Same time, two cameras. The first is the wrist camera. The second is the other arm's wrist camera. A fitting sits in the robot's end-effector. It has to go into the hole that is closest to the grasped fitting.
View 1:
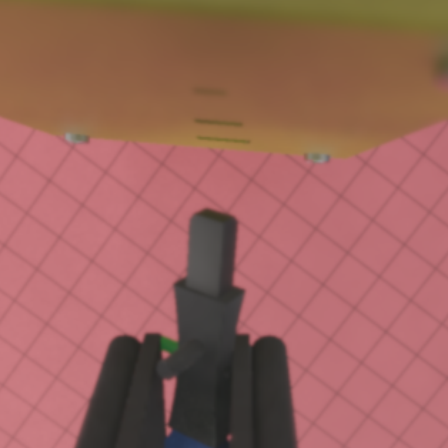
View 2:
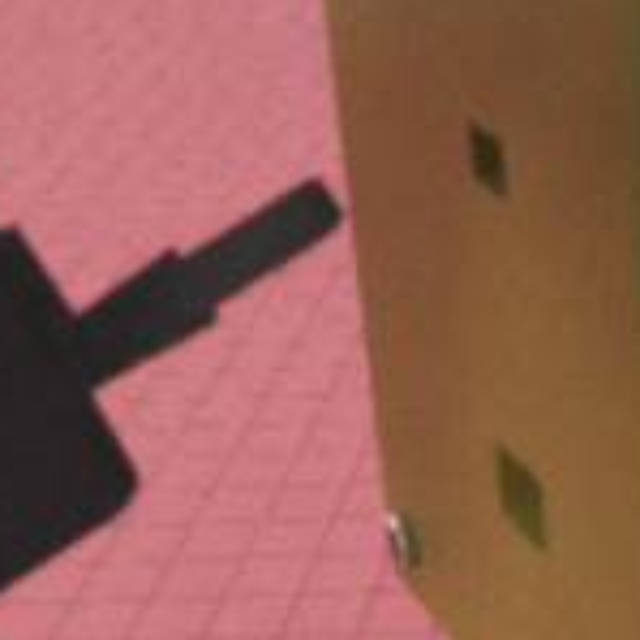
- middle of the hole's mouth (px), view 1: [218, 122]
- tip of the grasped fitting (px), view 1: [214, 214]
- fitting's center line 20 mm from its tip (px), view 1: [204, 368]
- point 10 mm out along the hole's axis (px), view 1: [211, 217]
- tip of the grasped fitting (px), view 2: [331, 200]
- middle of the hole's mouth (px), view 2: [486, 160]
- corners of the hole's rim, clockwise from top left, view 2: [466, 118], [501, 141], [507, 202], [472, 178]
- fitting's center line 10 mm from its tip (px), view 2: [176, 297]
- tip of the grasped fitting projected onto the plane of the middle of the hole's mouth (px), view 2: [488, 163]
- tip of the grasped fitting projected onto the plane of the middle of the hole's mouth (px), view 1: [221, 123]
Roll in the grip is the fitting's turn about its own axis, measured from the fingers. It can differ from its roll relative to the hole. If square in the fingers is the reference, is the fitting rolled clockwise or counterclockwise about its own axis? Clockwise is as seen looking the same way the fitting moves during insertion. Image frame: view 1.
counterclockwise
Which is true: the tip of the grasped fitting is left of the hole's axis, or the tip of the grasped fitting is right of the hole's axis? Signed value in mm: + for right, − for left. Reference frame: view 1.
0.3
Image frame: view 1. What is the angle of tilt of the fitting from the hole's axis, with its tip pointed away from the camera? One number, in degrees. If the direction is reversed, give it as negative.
-20.4
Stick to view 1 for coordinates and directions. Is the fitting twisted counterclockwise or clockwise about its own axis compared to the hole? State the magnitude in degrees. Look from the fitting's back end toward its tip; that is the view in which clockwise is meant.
30.1° counterclockwise
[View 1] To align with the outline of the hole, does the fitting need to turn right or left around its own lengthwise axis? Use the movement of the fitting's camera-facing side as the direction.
right
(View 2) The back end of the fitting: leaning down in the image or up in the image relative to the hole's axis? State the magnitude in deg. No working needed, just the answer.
19.0° down
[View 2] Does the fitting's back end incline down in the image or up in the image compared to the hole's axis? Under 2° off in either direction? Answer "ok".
down
